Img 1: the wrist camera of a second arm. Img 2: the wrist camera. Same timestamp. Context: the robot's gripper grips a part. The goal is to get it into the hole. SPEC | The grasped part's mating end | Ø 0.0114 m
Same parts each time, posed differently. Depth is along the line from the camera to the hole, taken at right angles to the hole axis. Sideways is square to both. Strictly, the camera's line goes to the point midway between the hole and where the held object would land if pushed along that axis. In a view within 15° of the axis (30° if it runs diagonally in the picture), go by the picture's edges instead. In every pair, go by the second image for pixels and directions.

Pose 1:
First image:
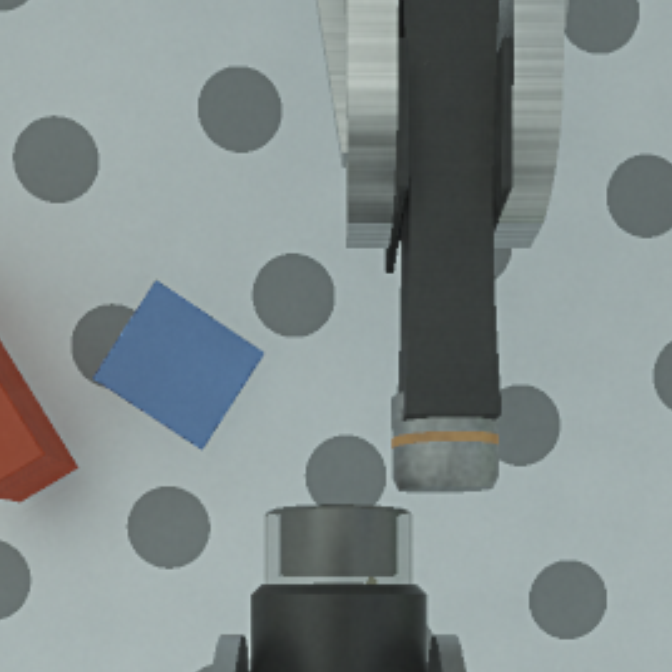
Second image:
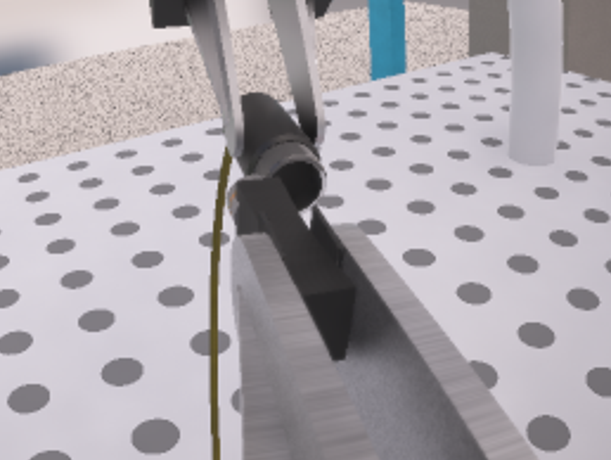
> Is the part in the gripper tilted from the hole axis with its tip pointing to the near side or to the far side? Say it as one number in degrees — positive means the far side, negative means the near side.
+2
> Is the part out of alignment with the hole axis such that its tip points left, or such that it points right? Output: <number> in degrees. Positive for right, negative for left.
-2
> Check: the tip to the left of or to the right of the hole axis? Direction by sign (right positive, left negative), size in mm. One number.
-10
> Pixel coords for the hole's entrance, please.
[295, 187]
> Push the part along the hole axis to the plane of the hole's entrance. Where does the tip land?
[247, 191]

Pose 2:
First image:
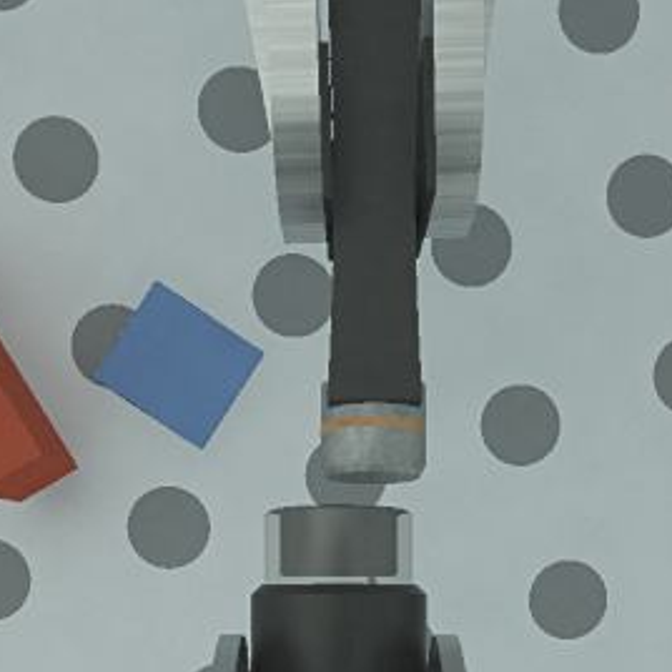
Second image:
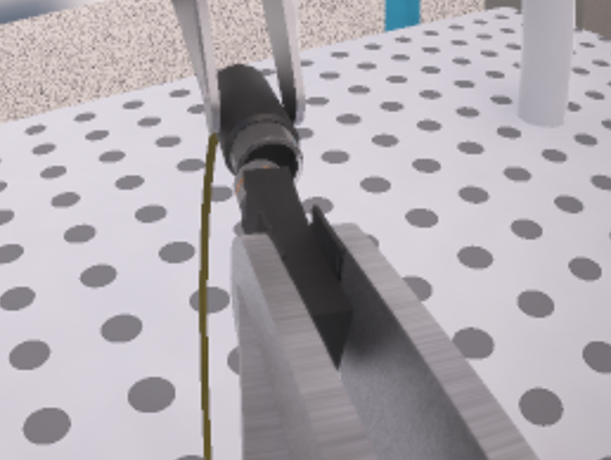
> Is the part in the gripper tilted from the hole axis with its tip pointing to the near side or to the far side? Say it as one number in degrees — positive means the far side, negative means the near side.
0
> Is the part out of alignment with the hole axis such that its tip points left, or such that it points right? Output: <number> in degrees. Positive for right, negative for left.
0
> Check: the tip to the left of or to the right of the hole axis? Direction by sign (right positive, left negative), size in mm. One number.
-4
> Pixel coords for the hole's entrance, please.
[270, 168]
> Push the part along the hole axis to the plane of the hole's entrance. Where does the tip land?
[254, 171]

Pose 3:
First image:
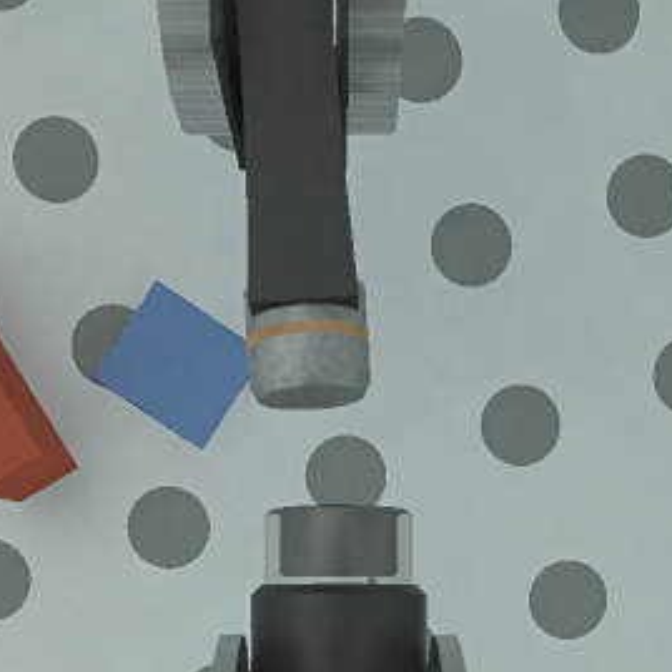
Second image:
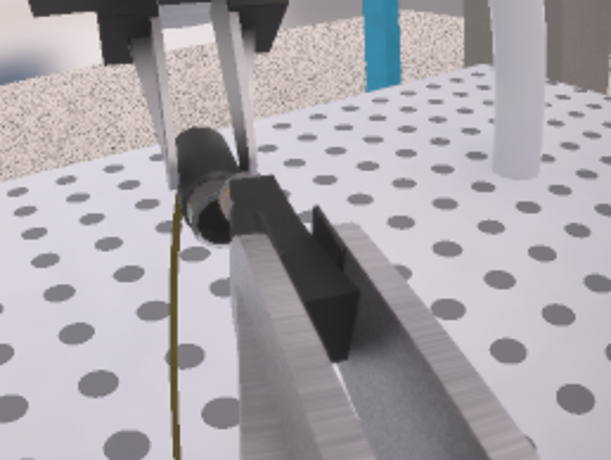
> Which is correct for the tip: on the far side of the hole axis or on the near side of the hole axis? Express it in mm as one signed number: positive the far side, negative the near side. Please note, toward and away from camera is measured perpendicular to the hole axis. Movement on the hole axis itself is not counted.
-11
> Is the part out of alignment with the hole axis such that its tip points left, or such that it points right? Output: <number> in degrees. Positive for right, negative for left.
-4
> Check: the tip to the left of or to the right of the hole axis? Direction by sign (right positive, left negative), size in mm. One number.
+7
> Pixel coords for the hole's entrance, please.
[223, 221]
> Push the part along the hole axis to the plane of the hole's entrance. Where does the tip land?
[233, 175]

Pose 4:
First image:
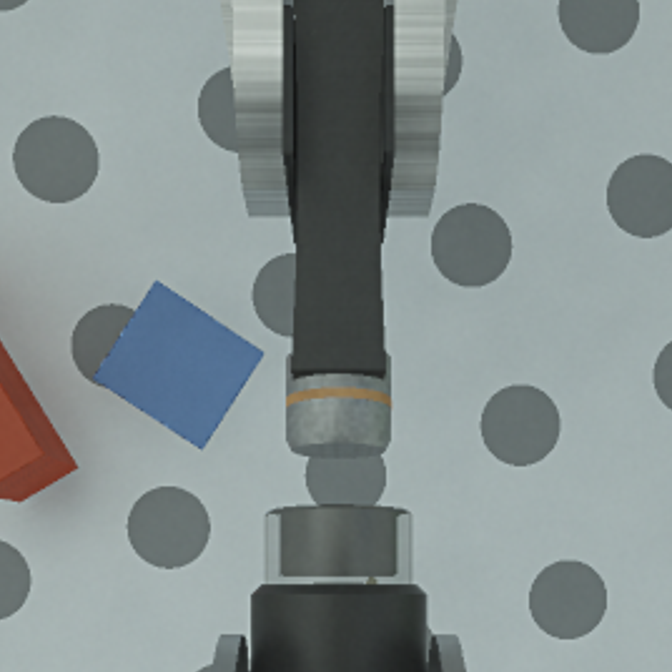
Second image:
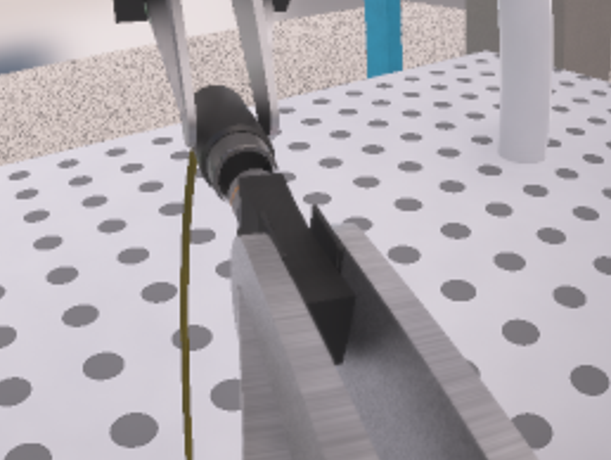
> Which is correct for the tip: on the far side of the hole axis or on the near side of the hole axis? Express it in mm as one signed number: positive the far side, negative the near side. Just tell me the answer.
0
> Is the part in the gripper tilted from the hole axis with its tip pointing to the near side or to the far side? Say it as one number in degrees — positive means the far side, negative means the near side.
0
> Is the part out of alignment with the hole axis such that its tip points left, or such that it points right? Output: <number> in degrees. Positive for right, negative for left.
0
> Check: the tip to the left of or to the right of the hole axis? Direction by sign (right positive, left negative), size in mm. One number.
0
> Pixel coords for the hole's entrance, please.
[245, 177]
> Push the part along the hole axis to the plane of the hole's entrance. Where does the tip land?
[245, 177]

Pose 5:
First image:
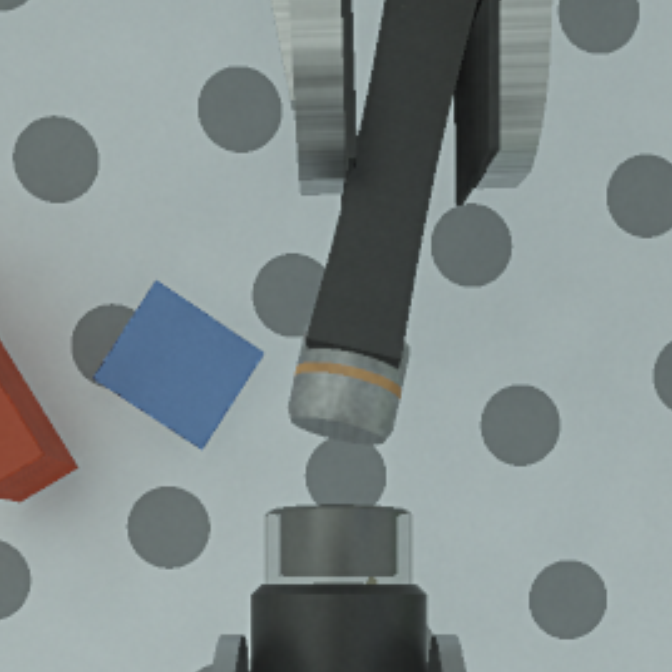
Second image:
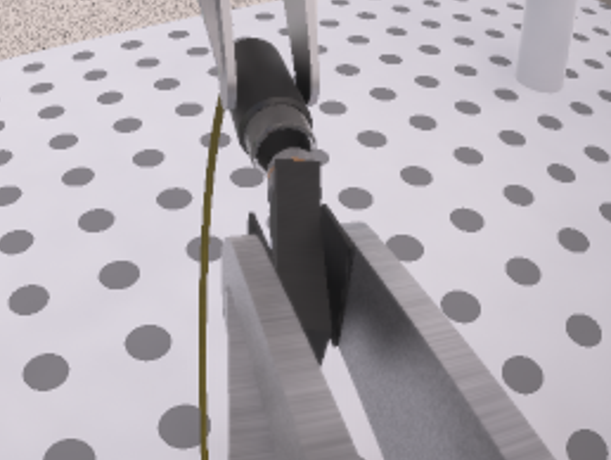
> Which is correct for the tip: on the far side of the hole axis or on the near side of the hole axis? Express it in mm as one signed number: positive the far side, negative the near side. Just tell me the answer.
-2
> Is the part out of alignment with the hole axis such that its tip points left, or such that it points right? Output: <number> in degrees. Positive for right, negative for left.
+11
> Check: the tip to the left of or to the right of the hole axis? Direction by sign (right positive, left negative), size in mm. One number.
+1
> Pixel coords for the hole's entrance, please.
[283, 152]
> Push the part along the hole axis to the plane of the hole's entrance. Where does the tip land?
[285, 144]
